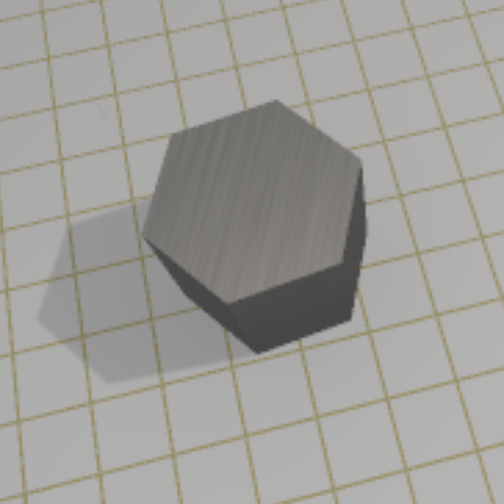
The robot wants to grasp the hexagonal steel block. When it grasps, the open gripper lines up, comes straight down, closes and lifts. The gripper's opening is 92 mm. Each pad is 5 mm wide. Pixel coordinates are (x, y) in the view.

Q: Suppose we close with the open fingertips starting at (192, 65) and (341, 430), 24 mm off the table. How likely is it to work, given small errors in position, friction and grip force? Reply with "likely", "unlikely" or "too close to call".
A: likely
